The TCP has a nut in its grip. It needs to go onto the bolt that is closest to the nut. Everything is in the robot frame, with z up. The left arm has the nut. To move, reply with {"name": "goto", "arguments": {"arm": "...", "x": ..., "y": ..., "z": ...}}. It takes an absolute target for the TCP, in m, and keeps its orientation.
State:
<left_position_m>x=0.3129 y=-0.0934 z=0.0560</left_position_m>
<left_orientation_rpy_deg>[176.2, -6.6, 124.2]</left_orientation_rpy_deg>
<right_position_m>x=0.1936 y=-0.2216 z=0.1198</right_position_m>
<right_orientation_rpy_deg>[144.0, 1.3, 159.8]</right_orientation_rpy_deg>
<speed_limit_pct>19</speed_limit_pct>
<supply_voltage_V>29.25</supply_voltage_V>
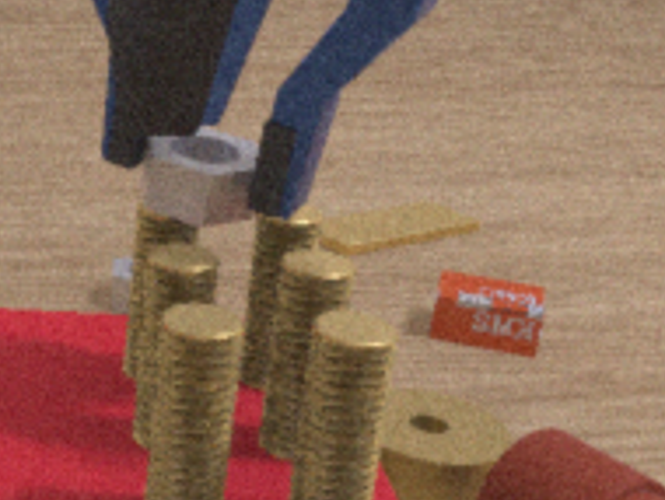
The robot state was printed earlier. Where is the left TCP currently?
x=0.3129 y=-0.0934 z=0.0560
